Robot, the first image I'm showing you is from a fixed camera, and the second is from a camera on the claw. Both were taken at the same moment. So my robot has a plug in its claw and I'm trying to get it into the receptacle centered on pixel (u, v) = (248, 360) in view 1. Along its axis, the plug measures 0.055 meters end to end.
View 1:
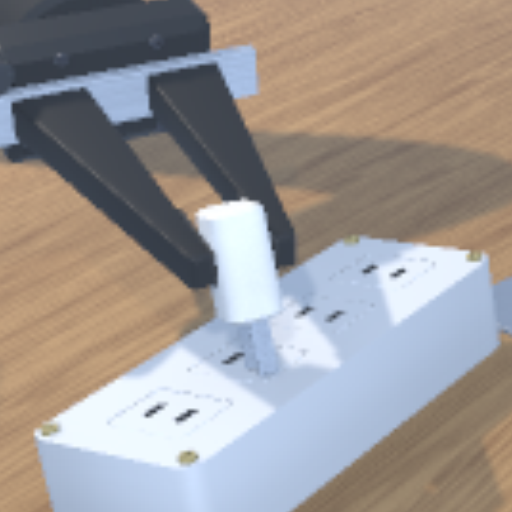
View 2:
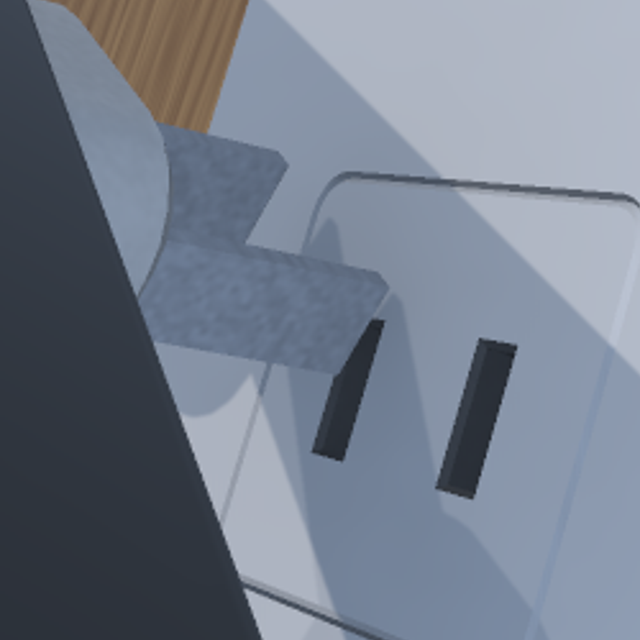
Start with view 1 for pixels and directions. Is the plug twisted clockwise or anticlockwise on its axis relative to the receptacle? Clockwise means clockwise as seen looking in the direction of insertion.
Clockwise

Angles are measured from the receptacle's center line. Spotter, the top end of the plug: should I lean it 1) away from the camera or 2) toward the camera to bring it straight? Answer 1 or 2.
2

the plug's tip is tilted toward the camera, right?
yes

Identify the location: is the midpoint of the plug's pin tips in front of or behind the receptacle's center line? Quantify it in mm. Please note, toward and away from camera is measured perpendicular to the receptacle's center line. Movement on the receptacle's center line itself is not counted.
In front, 12.9 mm

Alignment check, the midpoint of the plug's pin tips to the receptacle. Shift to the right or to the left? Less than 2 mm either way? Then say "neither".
Left

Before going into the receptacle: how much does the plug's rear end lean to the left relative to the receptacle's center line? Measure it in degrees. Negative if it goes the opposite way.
+1
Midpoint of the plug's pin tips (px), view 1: (262, 370)
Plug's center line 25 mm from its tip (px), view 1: (247, 296)
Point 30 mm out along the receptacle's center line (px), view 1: (232, 278)
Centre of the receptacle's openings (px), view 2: (409, 401)
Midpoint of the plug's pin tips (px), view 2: (311, 260)
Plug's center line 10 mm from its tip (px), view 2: (178, 232)
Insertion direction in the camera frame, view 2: [0.86, 0.35, 0.37]
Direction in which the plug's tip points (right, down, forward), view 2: [0.83, 0.22, 0.51]
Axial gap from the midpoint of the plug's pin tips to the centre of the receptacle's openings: 1.5 mm
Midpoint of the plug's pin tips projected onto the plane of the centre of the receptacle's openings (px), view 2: (332, 268)
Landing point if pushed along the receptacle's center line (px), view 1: (263, 374)

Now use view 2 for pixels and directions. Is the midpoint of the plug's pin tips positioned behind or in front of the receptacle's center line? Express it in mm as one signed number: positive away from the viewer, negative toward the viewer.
+12.2
